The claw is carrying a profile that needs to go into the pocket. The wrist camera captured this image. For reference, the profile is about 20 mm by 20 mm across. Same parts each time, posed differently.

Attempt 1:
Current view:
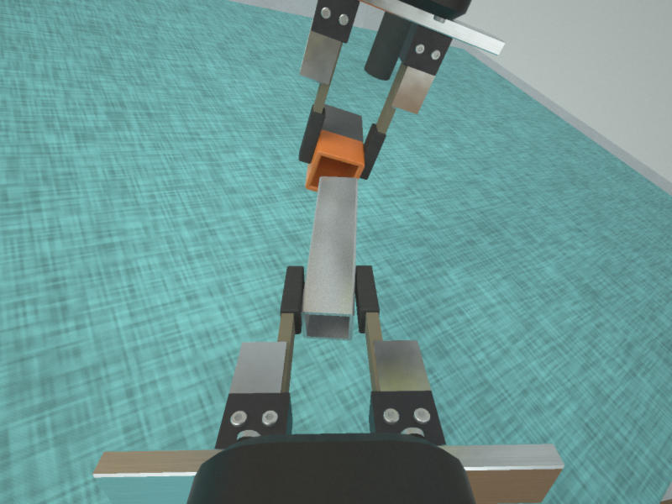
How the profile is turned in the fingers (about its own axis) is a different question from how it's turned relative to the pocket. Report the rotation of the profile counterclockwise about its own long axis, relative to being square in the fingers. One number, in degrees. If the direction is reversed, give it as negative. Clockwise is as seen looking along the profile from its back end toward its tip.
0
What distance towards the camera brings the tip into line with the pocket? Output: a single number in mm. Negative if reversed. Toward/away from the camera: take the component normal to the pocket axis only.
2.7
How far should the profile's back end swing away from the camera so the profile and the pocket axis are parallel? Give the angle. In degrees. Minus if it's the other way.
0
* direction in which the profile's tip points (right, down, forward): [0.06, -0.75, 0.66]

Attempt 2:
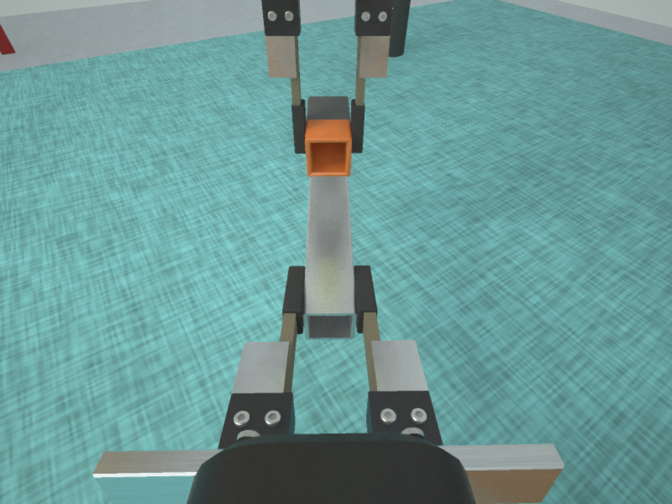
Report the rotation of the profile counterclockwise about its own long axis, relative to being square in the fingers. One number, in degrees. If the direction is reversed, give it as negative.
0
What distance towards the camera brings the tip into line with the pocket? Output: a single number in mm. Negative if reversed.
0.0
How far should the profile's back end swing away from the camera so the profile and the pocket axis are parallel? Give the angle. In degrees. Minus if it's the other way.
0
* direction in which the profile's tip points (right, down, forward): [-0.02, -0.75, 0.66]
